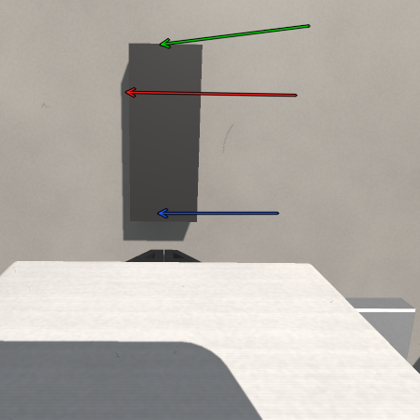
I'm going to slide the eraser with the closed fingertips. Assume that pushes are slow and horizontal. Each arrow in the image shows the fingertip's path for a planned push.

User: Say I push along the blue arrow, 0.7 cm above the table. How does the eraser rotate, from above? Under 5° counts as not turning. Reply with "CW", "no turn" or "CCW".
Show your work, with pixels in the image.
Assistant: The push goes from (277, 213) to (159, 213).
In the image, it goes mostly left.
The center of mass is at (164, 136).
The push's line passes below the center of mass.
Pushing left, below the center of mass, turns it clockwise.
Answer: CW
